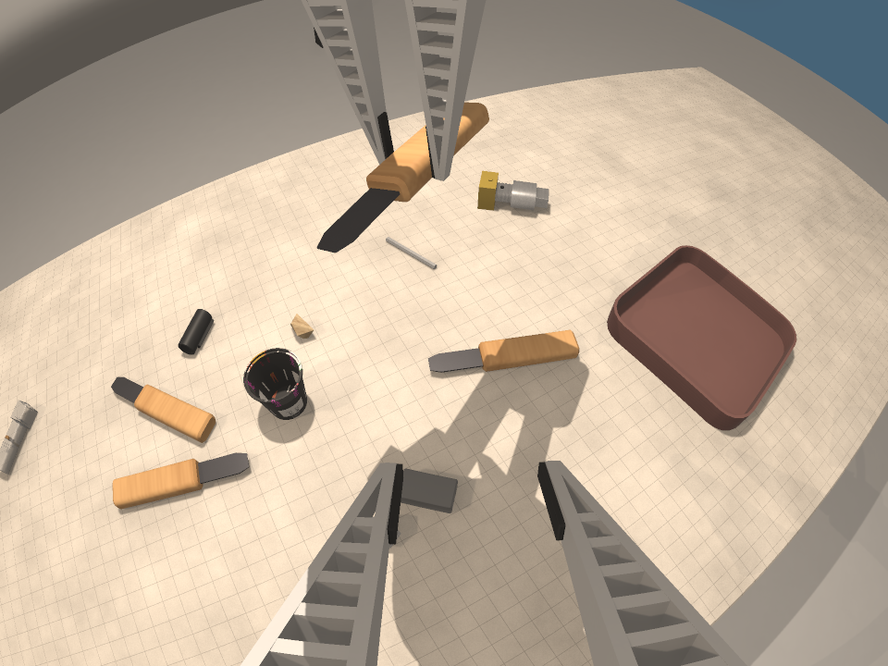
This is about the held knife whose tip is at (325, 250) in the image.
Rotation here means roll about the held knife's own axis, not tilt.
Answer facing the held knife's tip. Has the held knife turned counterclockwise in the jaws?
yes

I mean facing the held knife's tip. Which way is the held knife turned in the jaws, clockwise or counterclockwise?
counterclockwise
